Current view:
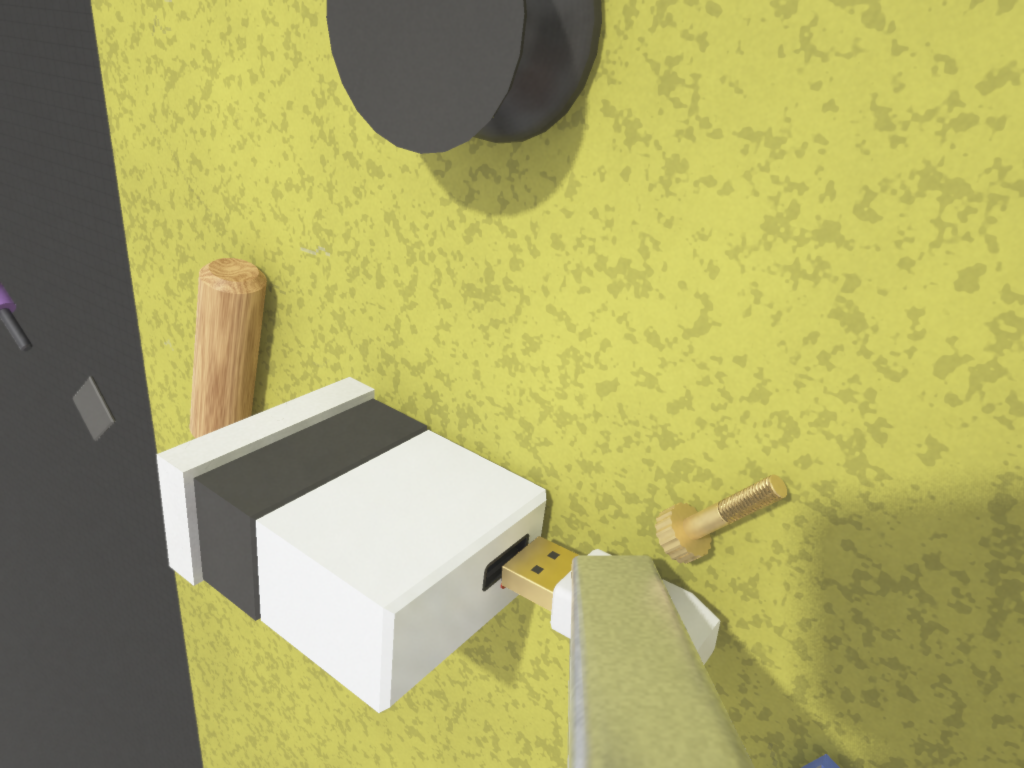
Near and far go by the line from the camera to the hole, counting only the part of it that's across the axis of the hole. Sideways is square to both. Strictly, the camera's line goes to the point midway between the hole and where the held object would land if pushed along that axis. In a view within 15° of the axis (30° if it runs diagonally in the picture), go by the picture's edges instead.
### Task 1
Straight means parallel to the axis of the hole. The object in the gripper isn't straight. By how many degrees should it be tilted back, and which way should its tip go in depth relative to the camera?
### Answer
2°, tip toward the camera

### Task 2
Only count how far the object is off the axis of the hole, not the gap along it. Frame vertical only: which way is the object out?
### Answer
Toward the top

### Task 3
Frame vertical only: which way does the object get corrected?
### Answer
Toward the bottom

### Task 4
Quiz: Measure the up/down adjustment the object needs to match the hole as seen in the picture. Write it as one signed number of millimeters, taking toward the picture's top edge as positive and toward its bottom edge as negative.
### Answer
-2 mm

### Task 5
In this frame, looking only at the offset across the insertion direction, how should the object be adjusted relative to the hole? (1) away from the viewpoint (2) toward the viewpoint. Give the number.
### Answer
2

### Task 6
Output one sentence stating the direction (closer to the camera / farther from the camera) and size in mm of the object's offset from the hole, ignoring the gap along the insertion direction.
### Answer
The object is 2 mm farther from the camera.

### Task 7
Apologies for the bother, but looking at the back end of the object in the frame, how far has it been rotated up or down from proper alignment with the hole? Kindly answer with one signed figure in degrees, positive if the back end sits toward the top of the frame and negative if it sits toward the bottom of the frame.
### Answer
+3°

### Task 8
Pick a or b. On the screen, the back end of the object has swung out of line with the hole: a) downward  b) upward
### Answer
b

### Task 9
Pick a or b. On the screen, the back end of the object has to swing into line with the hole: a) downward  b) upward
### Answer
a
